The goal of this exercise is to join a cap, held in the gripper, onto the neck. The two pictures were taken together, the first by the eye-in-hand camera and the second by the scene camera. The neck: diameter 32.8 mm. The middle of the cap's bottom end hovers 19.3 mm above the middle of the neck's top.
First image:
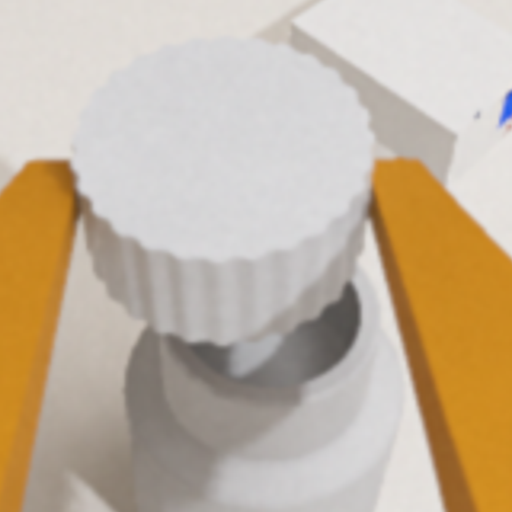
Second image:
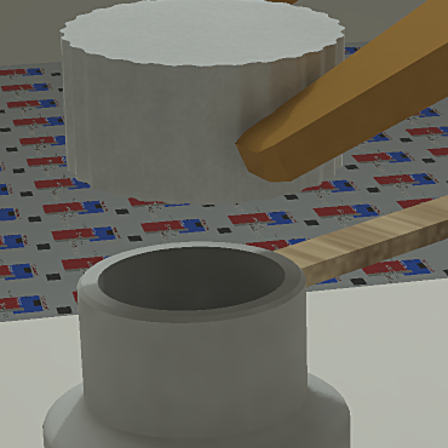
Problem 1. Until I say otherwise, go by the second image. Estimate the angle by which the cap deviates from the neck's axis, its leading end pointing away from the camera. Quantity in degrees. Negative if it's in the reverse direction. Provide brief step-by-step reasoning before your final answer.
If it were straight, the cap would be seen about 74° from end-on
It's seen about 72° from end-on
Its upper end leans 74 - 72 = 2° nearer to the camera, so its leading end points further from the camera
Answer: 2
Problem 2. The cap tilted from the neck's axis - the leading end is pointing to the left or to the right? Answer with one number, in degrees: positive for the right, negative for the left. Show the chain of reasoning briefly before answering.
Leading end at (205, 159)
10 mm back along its center line: (204, 87)
If it were straight, that would be at (202, 87)
The difference has a component of 1.3 px to the right
At about 7.46 px/mm, that's 1.3 / 7.46 = 0.2 mm
Its upper end leans asin(0.2 / 10) = 1° that way, so its leading end points to the left
Answer: -1
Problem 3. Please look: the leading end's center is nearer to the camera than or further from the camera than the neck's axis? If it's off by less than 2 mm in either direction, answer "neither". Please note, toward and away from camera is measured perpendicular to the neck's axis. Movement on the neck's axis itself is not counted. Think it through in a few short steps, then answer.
The second image: leading end at (205, 159), neck at (191, 277)
The first image: leading end at (225, 227), neck at (270, 309)
Let g be the gap along the axis, d the offset away from the second image's camera, and s the offset to the right in the second image
s ≈ 2.5 mm
In the second image it looks 16.0 mm out along the axis: 0.94 g + 0.34 d = 16.0
In the first image it looks -6.8 mm across the axis (right is positive): 0.93 d - 0.37 s = -6.8
Solving: g = 19.3 mm, d = -6.3 mm
Answer: nearer
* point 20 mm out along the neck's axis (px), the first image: (276, 228)
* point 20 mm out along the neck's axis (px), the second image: (186, 142)
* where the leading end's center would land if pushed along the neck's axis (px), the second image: (210, 291)
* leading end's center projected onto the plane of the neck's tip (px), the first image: (224, 306)
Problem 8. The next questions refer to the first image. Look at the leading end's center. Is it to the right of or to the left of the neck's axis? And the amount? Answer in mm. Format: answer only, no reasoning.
left, 6.8 mm
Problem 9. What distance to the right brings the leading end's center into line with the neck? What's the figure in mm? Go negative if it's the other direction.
6.8
